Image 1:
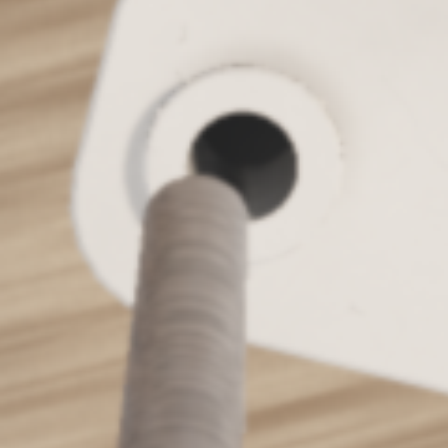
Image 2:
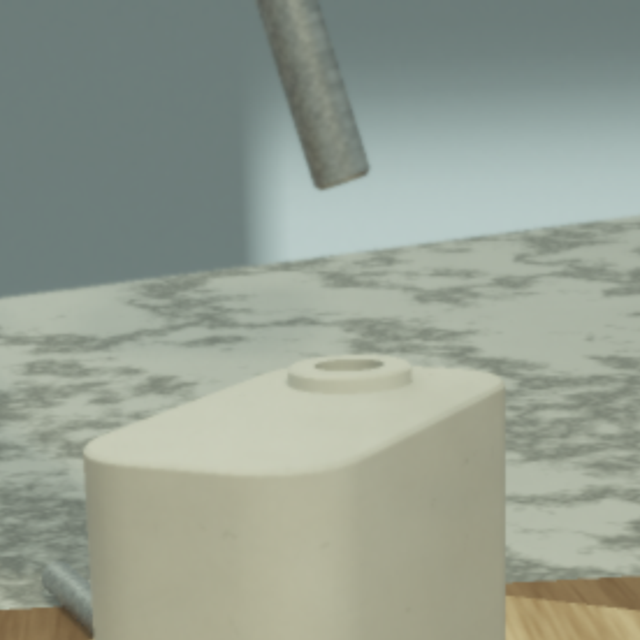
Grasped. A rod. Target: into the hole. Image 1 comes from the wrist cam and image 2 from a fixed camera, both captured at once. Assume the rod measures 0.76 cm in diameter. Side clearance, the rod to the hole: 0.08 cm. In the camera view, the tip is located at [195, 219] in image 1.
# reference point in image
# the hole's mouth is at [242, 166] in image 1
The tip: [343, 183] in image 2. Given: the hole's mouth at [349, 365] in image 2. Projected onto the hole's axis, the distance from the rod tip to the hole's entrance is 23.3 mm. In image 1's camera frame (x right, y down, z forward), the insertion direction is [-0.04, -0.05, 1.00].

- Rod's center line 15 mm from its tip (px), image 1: [189, 315]
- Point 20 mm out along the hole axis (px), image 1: [237, 202]
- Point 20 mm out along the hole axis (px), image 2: [345, 211]
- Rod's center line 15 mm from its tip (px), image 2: [308, 70]
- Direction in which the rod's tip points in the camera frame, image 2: [0.32, 0.93, 0.18]
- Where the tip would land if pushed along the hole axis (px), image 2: [347, 361]
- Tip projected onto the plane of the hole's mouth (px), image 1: [206, 176]

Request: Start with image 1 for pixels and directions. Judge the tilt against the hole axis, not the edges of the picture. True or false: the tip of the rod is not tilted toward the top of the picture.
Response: False

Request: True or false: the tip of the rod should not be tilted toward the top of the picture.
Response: True

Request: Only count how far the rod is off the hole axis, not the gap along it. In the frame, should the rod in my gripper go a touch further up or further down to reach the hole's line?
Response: up

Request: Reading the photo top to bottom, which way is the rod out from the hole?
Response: Toward the bottom

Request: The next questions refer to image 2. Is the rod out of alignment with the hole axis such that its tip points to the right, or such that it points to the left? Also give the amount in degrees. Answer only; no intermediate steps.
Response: 16.3° right
